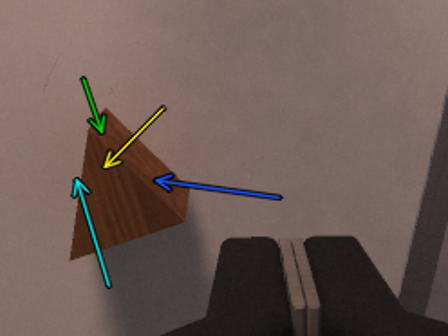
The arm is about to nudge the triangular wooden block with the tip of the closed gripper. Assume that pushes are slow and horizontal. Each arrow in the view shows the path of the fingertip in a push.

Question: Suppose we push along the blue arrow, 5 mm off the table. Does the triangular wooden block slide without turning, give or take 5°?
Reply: No.
